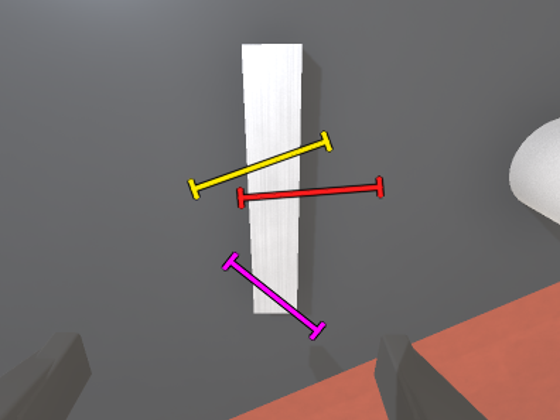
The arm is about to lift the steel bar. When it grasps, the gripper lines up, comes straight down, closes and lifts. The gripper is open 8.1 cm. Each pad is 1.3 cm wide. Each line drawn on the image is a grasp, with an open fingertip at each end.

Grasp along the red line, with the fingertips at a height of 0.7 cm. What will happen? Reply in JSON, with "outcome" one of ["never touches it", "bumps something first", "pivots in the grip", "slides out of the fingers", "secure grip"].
{"outcome": "secure grip"}
